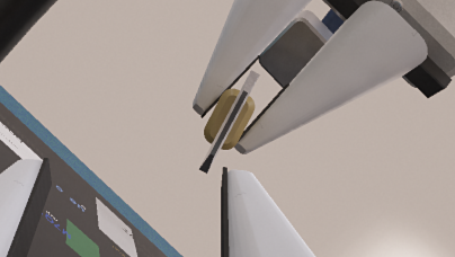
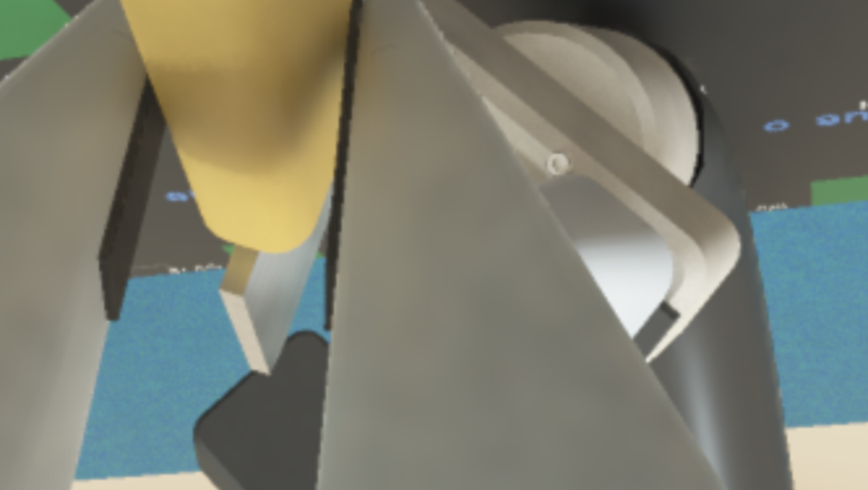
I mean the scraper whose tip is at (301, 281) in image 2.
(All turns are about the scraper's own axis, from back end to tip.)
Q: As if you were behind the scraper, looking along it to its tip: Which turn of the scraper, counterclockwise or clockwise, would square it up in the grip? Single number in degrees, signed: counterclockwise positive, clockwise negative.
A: +15

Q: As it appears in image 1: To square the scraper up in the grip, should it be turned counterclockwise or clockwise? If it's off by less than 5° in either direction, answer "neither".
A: clockwise

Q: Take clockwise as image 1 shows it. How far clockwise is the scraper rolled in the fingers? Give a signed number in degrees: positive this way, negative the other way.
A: -15
